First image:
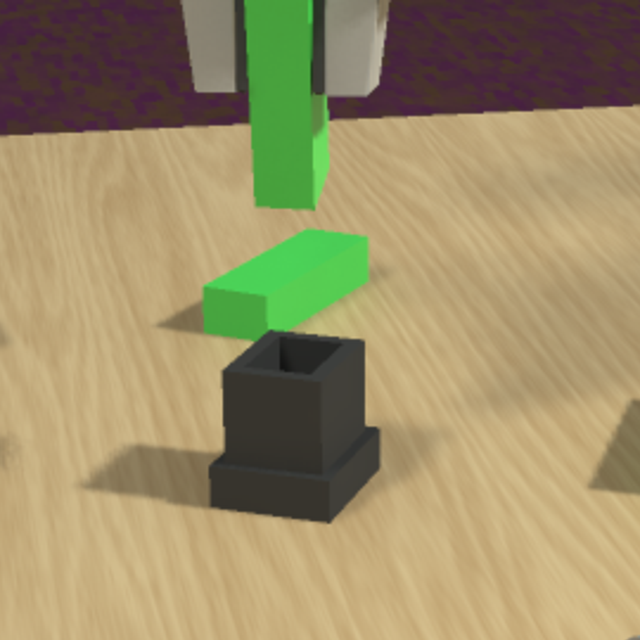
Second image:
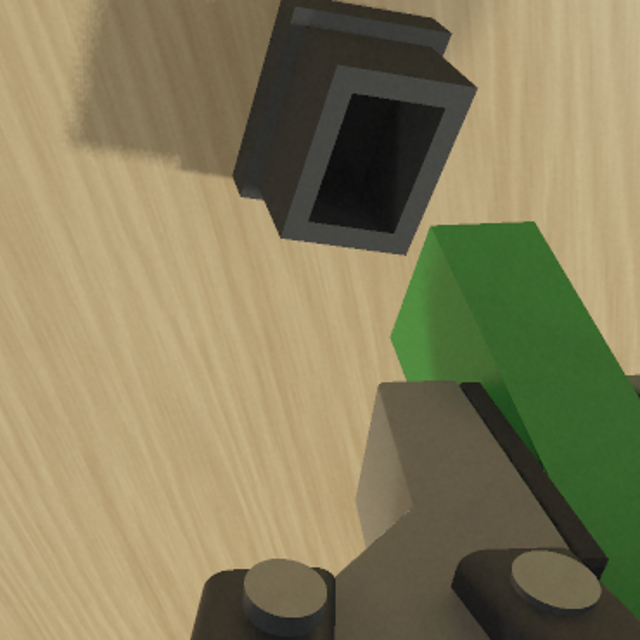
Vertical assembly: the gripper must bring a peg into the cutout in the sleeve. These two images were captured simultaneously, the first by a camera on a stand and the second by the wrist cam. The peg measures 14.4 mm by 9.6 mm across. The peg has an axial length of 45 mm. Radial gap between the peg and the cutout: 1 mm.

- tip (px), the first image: (292, 187)
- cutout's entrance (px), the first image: (294, 355)
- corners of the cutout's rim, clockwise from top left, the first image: (243, 367), (279, 336), (344, 343), (310, 374)
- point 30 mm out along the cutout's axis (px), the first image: (291, 175)
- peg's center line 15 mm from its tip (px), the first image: (289, 100)
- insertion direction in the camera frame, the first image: [0.00, 0.89, 0.46]
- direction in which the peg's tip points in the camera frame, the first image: [0.01, 0.77, 0.63]
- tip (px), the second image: (457, 282)
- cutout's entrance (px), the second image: (374, 167)
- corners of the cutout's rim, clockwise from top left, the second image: (352, 93), (445, 108), (393, 233), (307, 221)
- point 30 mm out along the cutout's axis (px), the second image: (463, 293)
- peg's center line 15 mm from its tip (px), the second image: (512, 399)
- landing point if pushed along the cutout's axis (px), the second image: (375, 167)
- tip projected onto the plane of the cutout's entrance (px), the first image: (295, 355)

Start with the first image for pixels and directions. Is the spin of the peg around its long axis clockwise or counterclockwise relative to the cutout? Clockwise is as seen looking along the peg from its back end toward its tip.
counterclockwise

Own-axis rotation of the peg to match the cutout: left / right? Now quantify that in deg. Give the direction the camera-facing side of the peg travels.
10 degrees left

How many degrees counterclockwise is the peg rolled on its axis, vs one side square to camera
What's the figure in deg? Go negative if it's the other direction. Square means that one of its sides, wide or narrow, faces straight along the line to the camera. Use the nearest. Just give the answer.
-11

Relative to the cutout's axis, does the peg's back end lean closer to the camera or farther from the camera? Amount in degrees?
12 degrees closer

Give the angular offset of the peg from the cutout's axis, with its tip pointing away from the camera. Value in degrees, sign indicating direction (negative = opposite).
12

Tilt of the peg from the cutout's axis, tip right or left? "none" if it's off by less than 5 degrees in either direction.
none

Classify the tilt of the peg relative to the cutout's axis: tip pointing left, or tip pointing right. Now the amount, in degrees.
1 degree right

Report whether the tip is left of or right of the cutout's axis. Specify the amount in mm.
0 mm
